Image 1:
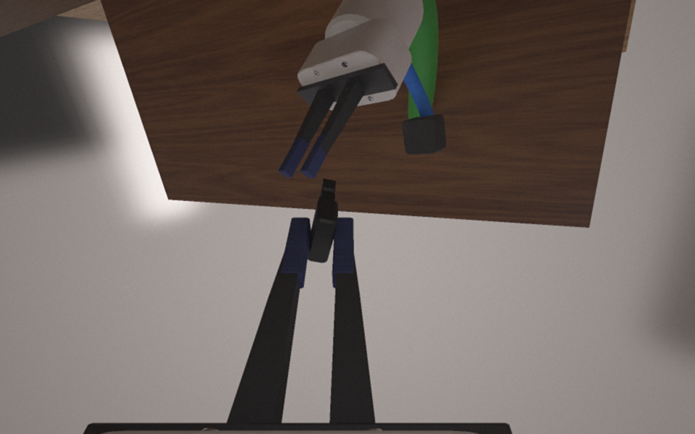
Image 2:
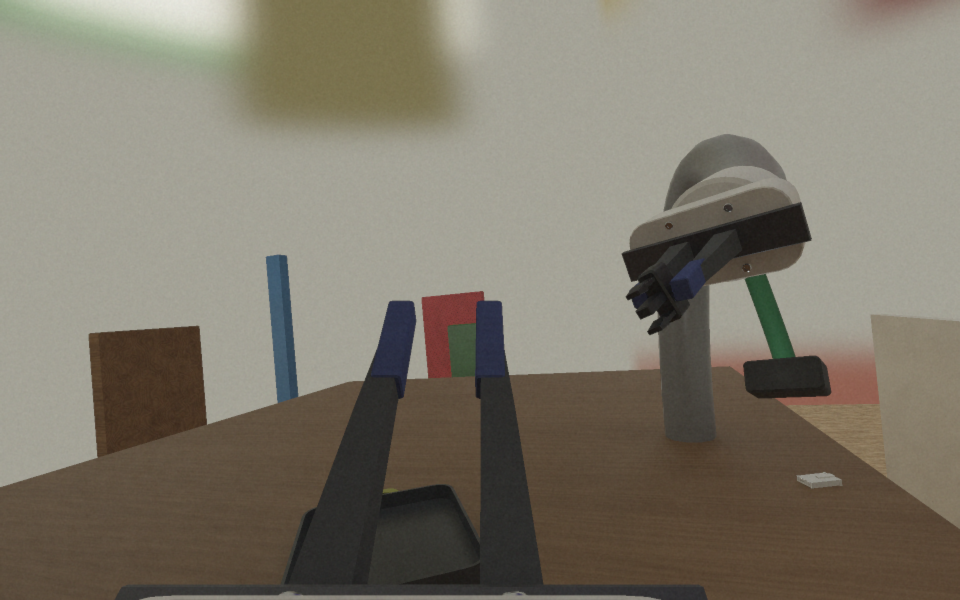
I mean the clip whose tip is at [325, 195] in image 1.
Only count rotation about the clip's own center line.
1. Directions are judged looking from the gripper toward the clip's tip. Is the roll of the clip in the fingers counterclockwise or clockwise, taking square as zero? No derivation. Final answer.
Clockwise

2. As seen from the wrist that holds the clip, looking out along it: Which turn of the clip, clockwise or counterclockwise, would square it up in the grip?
Counterclockwise

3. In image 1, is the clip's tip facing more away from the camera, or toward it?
Away

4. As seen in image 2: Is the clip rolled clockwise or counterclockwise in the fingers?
Counterclockwise

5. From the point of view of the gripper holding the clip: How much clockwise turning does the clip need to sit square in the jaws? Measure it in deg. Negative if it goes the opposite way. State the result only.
-14
